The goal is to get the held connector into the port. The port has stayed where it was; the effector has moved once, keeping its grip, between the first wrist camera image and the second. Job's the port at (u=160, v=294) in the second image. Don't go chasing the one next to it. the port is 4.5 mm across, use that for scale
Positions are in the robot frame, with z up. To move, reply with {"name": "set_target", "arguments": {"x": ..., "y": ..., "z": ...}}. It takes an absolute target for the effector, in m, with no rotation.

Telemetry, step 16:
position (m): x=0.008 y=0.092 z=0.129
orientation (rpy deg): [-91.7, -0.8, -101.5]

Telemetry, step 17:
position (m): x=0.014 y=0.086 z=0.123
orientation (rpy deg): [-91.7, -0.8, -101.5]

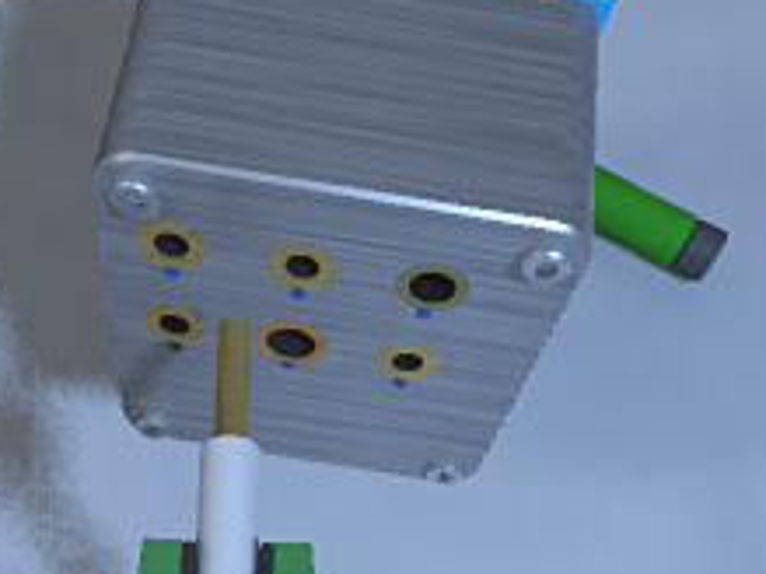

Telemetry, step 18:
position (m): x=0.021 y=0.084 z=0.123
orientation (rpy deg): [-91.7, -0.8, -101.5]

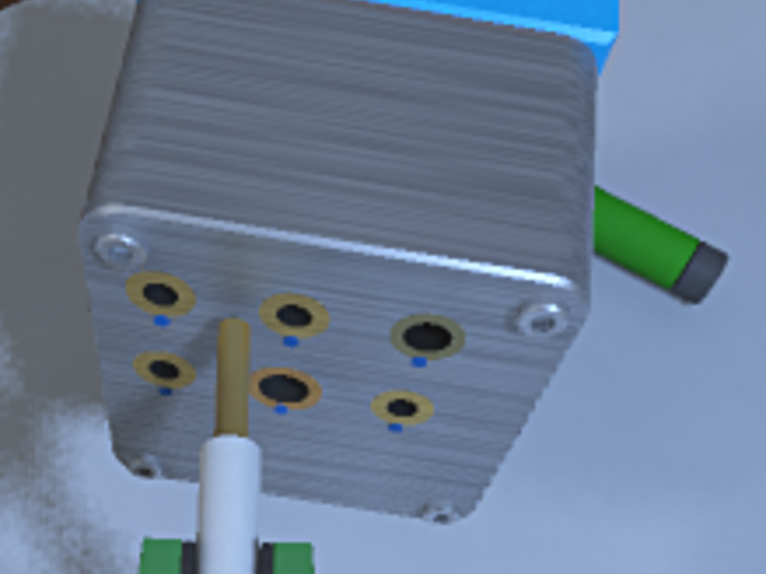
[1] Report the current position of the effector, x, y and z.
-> x=0.021 y=0.084 z=0.123

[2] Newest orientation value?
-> [-91.7, -0.8, -101.5]

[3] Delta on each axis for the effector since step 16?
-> x=0.013 y=-0.008 z=-0.006
